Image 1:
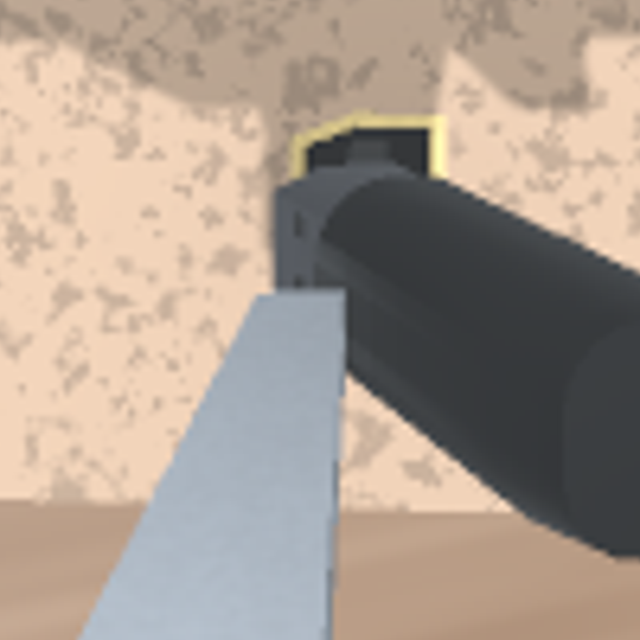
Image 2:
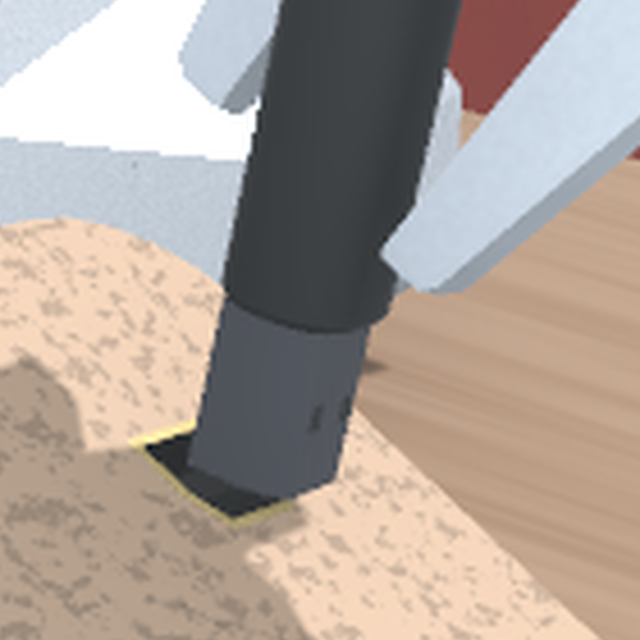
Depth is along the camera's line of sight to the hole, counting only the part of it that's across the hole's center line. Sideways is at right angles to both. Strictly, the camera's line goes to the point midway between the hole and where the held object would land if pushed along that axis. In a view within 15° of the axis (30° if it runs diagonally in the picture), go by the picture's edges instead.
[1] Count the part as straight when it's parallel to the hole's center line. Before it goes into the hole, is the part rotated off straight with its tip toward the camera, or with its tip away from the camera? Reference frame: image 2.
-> It's rotated with its tip toward the camera.
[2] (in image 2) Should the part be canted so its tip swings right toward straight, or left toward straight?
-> Left
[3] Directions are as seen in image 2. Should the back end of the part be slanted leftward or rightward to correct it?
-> It should be slanted rightward.
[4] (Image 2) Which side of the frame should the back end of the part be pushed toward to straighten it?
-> Right
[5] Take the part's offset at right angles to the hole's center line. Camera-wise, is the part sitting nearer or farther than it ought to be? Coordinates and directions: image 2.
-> farther
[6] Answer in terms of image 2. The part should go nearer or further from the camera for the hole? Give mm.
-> Nearer, 1.0 mm.
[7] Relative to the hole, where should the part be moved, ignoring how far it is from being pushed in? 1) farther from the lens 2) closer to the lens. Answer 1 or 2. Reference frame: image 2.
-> 2
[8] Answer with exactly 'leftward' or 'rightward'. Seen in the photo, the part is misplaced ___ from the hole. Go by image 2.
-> rightward
